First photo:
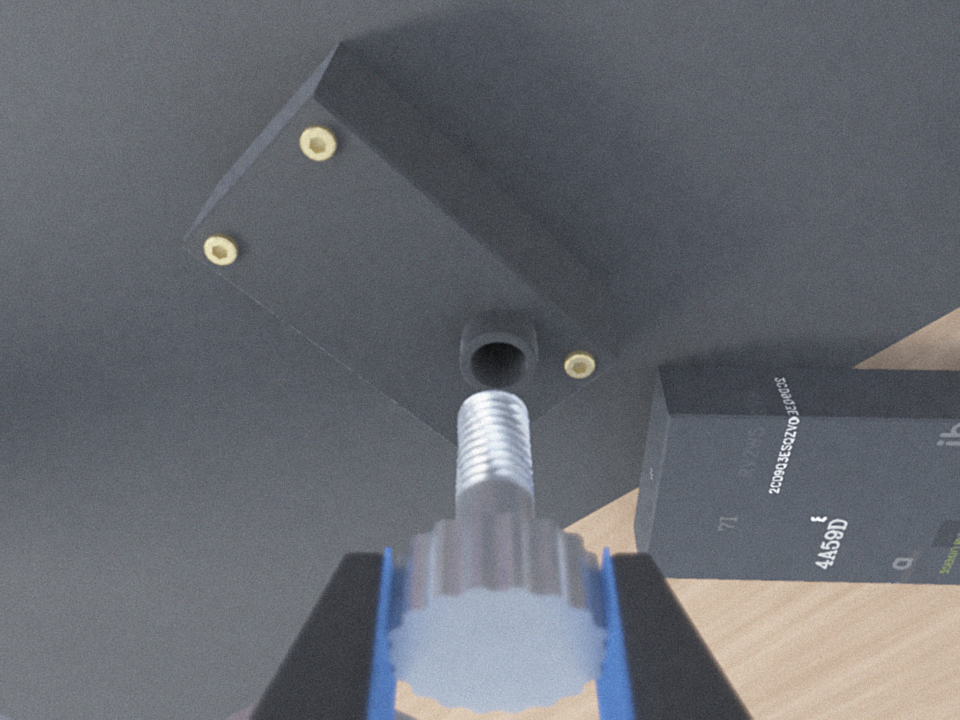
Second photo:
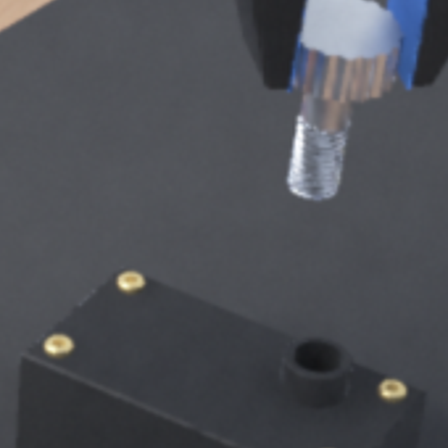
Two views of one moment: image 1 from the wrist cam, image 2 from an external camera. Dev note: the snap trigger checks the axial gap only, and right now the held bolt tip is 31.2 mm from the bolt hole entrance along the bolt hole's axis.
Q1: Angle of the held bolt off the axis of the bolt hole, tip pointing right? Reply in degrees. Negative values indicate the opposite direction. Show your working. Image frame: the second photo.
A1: Tip at (312, 186)
30 mm back along its center line: (335, 58)
If it were straight, that would be at (329, 56)
The difference has a component of 6.5 px right
At about 5.23 px/mm, that's 6.5 / 5.23 = 1.2 mm
Its rear end leans asin(1.2 / 30) = 2° that way, so its tip points left
Answer: -2

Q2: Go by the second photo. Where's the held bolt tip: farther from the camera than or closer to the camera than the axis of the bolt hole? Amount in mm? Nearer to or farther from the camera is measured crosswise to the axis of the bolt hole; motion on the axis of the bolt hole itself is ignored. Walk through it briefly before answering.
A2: The second photo: tip at (312, 186), bolt hole at (318, 356)
The first photo: tip at (493, 414), bolt hole at (498, 365)
Let g be the gap along the axis, d the offset away from the second photo's camera, and s the offset to the right in the second photo
s ≈ -5.8 mm
In the second photo it looks 33.3 mm out along the axis: 0.8 g + 0.6 d = 33.3
In the first photo it looks 6.9 mm out along the axis: 0.61 g - 0.75 d + 0.27 s = 6.9
Solving: g = 31.1 mm, d = 14.0 mm
Answer: 14.0 mm farther

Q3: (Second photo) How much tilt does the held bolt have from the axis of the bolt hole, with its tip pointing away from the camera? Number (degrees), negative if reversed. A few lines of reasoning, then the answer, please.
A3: If it were straight, the held bolt would be seen about 57° from end-on
It's seen about 56° from end-on
Its rear end leans 57 - 56 = 1° closer to the camera, so its tip points farther from the camera
Answer: 1
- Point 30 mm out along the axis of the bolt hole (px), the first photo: (495, 485)
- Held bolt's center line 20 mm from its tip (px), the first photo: (495, 526)
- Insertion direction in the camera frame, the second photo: [-0.13, 0.81, 0.58]
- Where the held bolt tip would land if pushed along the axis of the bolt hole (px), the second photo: (295, 312)
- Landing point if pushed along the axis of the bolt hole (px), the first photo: (496, 294)

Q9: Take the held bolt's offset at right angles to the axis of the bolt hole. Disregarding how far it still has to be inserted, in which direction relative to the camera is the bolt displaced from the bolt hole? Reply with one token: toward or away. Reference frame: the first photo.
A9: toward

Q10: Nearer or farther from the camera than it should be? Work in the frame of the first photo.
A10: nearer
